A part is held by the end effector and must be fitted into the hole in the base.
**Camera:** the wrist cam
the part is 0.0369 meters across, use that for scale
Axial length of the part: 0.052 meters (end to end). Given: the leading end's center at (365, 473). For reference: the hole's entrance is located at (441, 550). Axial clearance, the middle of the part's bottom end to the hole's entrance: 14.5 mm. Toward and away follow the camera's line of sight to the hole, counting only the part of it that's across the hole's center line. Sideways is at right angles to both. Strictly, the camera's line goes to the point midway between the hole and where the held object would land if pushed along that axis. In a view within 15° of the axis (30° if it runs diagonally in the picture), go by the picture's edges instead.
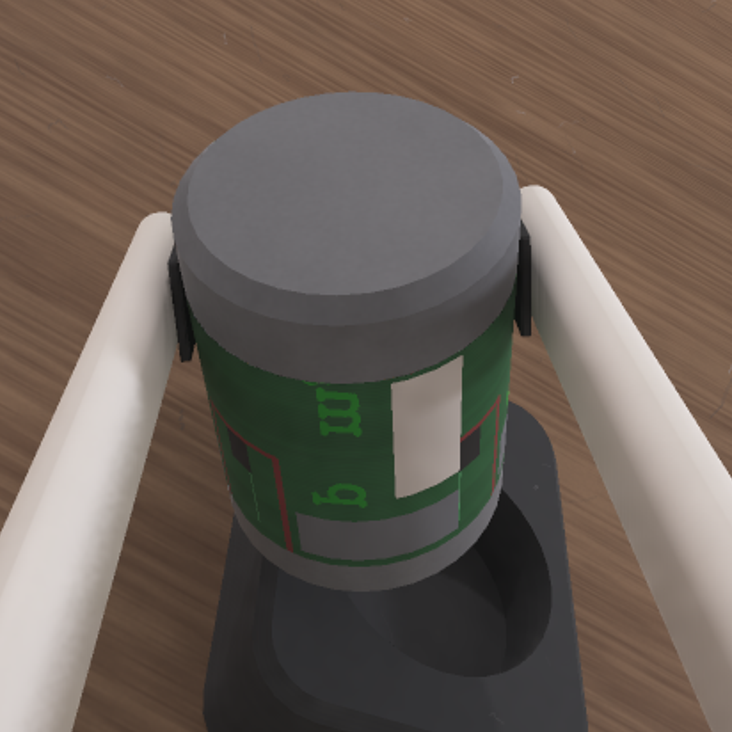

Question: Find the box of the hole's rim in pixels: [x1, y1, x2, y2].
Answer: [326, 442, 551, 675]
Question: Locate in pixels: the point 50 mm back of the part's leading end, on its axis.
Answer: (345, 194)
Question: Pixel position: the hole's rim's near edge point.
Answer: (379, 633)
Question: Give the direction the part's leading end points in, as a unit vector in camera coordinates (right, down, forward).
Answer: [0.04, 0.76, 0.65]
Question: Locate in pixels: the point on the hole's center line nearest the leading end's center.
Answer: (489, 497)
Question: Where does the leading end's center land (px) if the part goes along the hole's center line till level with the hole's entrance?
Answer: (322, 529)
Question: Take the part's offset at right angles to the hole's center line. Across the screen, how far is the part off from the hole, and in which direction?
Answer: 15.1 mm to the left
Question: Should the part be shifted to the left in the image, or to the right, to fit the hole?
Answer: It should be shifted to the right.
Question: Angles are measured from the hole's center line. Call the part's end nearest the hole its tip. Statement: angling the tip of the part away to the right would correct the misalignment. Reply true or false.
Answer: false
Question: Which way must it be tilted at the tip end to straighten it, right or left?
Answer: left
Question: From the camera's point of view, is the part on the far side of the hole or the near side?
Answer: The near side
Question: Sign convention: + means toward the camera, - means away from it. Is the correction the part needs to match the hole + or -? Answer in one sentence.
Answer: The correction is -.
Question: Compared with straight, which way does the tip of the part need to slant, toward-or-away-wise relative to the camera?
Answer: Toward the camera
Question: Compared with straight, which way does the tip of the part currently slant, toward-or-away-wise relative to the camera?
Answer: Away from the camera
